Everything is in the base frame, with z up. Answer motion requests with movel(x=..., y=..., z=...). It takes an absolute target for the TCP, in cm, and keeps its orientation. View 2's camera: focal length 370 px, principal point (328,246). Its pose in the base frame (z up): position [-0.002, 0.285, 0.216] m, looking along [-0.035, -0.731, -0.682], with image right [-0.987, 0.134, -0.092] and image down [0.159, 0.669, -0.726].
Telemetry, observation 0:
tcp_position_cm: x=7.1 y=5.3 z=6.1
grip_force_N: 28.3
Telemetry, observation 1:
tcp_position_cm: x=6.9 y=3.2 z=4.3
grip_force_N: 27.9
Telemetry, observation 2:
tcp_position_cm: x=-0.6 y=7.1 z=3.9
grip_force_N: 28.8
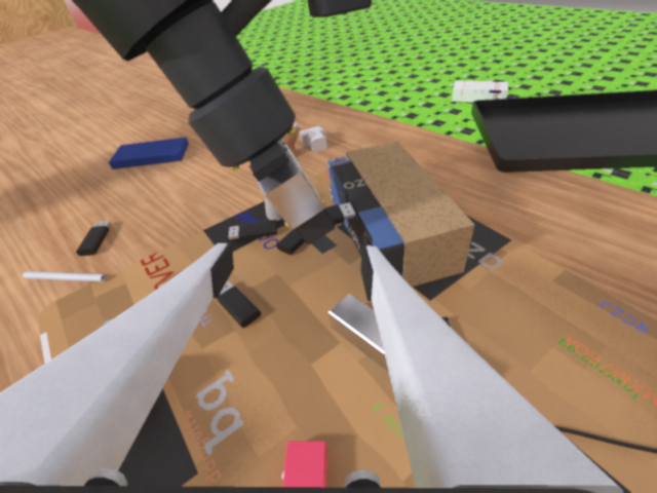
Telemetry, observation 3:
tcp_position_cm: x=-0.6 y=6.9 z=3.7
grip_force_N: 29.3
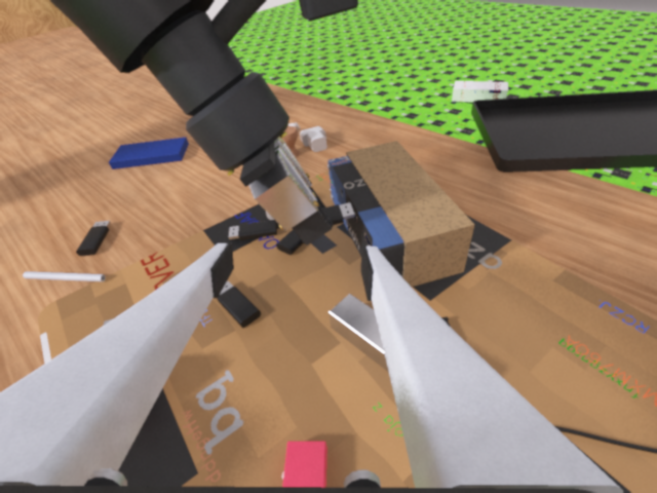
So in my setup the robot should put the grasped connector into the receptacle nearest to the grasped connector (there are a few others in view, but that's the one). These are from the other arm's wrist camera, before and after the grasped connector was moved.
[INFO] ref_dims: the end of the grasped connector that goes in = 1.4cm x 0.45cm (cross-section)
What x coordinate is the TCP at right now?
-0.6 cm
